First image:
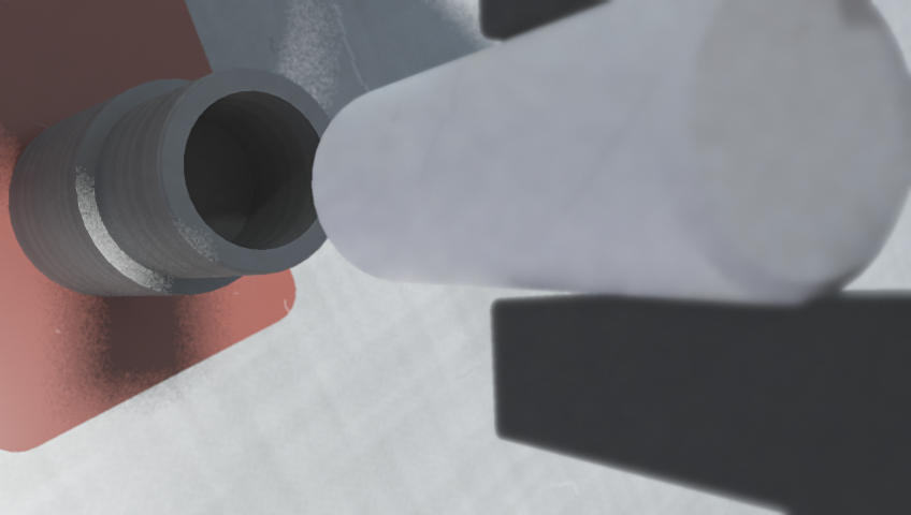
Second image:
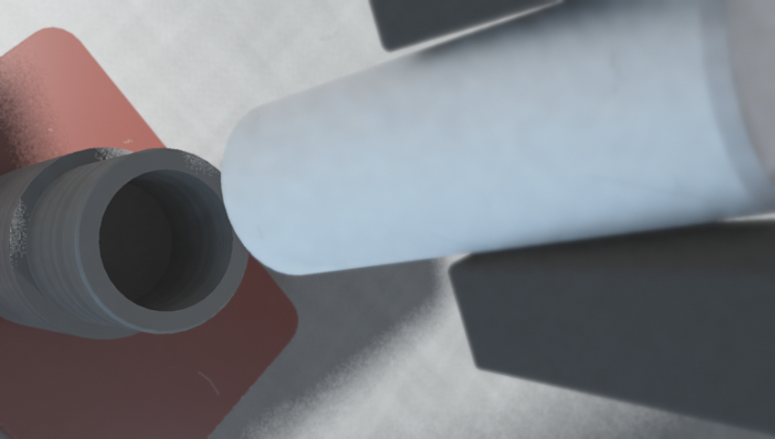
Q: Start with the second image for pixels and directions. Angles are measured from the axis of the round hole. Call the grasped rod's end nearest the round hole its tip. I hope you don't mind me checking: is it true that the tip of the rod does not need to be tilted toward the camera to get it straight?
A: Yes
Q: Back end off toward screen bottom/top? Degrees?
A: Toward screen top, 5°
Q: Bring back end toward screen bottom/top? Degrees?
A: Toward screen bottom, 5°
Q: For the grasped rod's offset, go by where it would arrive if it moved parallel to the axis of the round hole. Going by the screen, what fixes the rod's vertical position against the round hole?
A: Bring it lower
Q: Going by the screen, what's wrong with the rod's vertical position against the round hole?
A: It's high
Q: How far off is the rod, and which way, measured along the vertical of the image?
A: 4 mm toward the top
